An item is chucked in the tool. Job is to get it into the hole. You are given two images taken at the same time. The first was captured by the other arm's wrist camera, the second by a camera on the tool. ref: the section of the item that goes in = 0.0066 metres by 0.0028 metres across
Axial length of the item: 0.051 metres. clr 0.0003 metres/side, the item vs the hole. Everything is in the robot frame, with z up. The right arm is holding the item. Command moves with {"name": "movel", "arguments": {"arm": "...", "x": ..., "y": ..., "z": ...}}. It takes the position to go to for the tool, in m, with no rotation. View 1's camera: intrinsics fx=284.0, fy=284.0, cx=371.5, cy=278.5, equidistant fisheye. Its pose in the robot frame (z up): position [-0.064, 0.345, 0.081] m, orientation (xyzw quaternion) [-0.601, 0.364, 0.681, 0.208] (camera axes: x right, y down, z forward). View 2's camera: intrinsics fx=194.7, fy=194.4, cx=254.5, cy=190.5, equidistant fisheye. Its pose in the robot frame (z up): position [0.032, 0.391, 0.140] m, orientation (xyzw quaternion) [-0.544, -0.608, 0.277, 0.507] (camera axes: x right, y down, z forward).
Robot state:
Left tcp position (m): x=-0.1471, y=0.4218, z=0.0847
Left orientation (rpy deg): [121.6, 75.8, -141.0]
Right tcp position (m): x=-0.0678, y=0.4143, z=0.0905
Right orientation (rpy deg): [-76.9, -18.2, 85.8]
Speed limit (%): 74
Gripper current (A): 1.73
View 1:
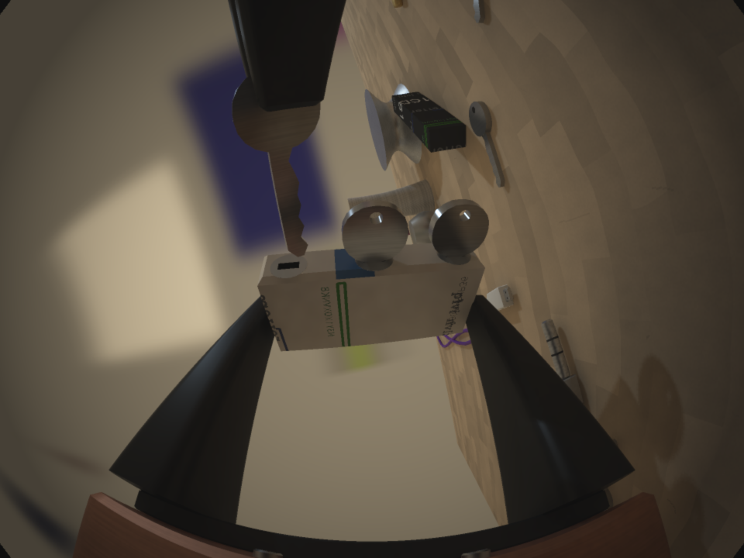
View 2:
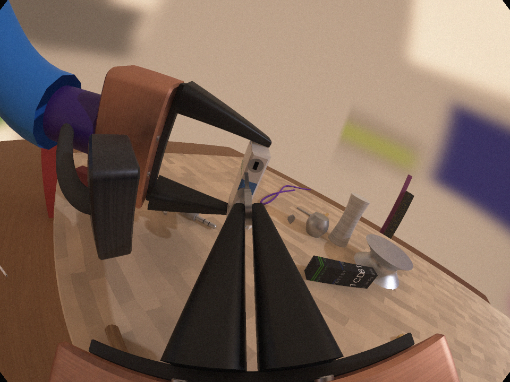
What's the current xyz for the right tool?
x=-0.0678, y=0.4143, z=0.0905

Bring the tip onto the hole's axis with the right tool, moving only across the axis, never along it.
{"name": "movel", "arguments": {"arm": "right", "x": -0.0667, "y": 0.4204, "z": 0.0957}}
